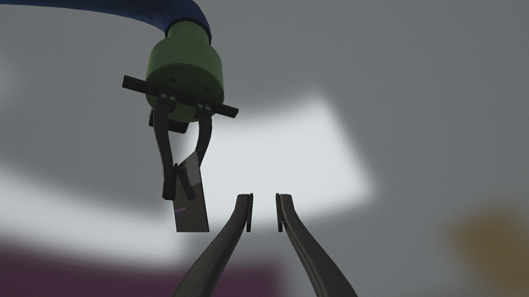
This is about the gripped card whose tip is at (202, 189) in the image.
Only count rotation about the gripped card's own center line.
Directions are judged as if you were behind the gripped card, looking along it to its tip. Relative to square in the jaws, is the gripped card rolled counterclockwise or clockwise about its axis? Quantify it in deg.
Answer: clockwise, 15.6°
